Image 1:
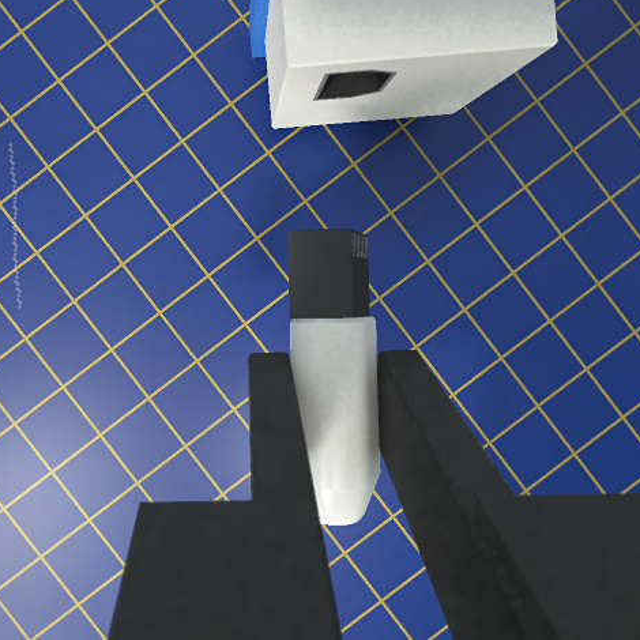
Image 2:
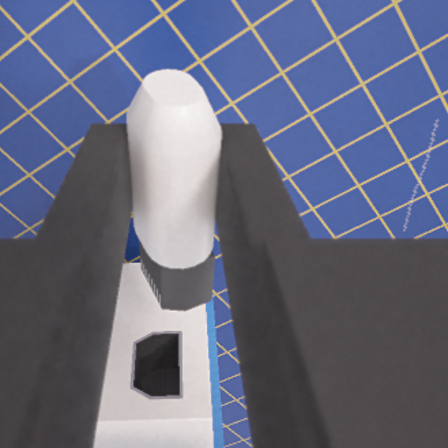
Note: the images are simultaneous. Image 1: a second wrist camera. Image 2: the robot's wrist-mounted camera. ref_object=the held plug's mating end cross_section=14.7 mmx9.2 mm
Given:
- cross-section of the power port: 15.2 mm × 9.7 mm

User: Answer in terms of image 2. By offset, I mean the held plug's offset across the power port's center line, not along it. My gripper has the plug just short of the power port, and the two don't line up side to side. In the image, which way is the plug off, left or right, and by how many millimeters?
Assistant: Right, 5.2 mm
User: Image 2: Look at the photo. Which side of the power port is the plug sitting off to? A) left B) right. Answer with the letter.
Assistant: B
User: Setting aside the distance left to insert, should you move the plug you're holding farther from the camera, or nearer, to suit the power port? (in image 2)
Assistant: Nearer
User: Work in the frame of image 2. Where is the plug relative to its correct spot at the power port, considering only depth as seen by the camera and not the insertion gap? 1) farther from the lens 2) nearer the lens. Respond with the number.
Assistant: 1
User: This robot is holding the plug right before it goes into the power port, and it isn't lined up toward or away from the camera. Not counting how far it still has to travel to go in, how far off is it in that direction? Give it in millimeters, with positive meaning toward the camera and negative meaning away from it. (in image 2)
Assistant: -2.3 mm
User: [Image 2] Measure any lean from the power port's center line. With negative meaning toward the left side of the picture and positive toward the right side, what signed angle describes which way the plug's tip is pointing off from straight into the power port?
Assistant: -3°
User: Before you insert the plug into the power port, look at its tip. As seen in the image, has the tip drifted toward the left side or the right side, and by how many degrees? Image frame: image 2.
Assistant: The left side, 3 degrees
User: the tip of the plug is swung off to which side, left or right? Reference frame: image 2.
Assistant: left
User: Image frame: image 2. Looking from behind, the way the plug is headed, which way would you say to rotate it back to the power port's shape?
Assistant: Clockwise.
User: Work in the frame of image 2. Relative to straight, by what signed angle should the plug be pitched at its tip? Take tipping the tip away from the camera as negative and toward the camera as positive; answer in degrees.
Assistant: +5°
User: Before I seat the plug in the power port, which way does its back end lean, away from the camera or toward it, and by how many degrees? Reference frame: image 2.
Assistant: Toward the camera, by 5 degrees.
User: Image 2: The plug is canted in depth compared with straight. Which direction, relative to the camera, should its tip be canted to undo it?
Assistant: Toward the camera
